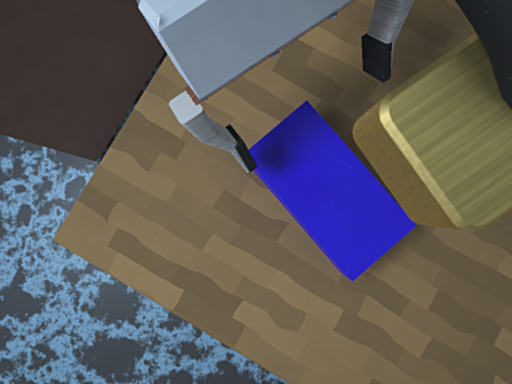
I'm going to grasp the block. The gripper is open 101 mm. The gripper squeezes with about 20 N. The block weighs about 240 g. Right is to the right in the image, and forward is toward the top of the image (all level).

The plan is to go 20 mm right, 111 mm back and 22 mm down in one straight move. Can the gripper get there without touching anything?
No.
